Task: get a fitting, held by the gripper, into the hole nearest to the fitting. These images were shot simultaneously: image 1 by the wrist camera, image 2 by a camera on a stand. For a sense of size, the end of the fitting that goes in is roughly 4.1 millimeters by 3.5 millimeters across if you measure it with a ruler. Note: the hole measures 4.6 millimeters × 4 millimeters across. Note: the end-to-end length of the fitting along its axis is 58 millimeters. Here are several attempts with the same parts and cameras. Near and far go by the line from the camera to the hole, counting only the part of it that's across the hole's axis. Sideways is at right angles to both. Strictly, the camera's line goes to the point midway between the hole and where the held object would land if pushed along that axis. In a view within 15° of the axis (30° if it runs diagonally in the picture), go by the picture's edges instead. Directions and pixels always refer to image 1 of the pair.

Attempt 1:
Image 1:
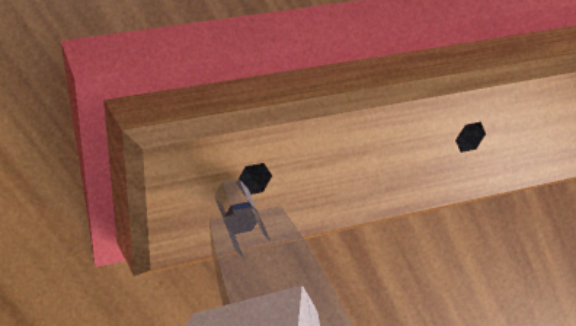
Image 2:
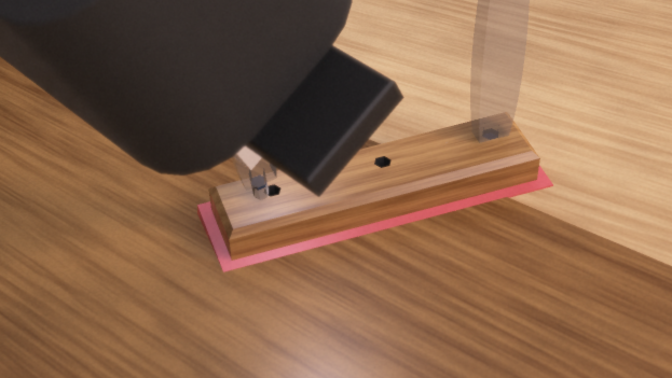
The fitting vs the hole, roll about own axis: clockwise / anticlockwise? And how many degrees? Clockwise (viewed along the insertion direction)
5° anticlockwise
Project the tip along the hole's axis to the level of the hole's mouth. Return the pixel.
[229, 190]
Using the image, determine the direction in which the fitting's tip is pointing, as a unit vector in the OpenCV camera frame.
[-0.30, -0.71, 0.64]

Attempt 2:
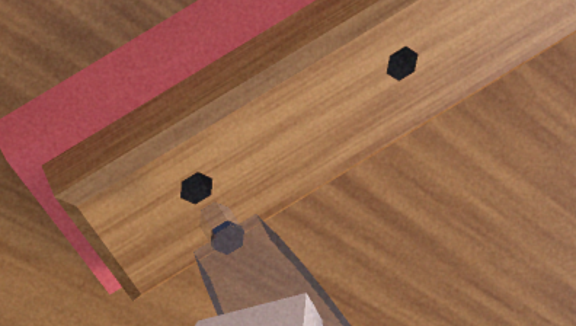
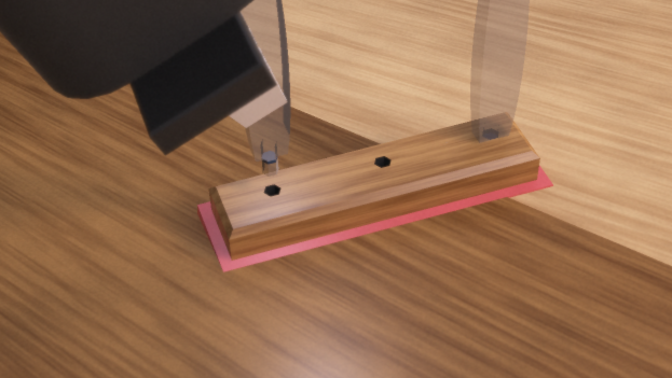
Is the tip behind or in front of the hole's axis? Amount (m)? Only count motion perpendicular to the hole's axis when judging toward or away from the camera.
0.0000 m
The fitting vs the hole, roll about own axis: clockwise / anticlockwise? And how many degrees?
0°
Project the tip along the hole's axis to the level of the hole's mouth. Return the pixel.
[196, 188]
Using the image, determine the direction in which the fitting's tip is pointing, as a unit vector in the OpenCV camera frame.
[-0.38, -0.60, 0.70]
